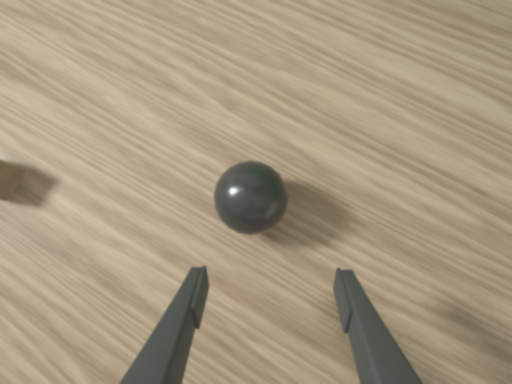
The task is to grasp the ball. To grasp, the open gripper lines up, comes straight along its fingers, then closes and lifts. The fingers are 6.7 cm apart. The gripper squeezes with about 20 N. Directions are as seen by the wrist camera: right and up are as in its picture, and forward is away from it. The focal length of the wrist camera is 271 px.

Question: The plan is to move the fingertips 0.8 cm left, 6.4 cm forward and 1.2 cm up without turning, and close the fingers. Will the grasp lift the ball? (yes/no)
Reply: no
